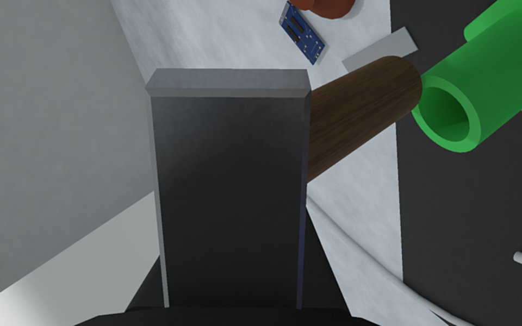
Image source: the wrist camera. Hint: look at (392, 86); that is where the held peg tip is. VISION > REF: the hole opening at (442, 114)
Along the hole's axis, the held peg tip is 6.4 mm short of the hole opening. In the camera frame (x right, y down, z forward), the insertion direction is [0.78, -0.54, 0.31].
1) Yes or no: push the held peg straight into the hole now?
No. Swing the held peg's rear end 28° further from the camera, pivoting on its tip. Move the held peg 22 mm toward the bottom of the picture and 7 mm nearer to the camera. Then guide it straight in.
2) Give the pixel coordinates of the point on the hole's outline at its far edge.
(426, 124)
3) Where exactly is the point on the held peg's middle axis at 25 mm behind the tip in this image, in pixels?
(366, 101)
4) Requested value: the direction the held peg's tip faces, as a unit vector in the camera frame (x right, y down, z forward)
[0.60, -0.35, 0.72]
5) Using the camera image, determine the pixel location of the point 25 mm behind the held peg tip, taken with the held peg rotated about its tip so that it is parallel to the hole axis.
(350, 116)
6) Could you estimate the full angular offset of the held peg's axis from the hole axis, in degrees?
28
